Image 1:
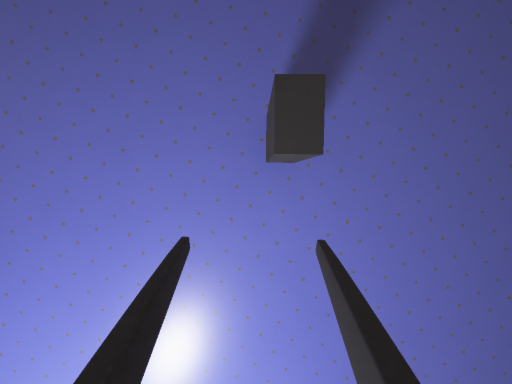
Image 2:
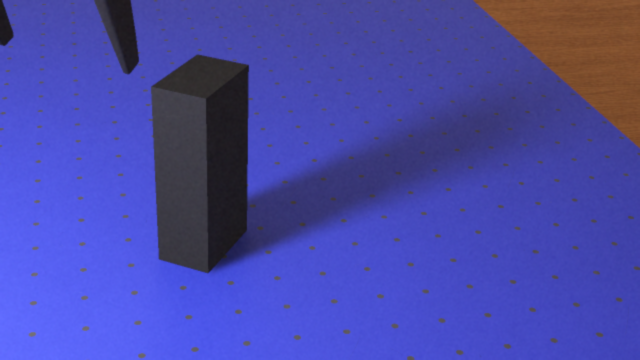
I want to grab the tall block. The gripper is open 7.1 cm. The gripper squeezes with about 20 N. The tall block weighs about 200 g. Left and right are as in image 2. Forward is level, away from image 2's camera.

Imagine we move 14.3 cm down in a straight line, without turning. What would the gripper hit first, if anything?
Nothing
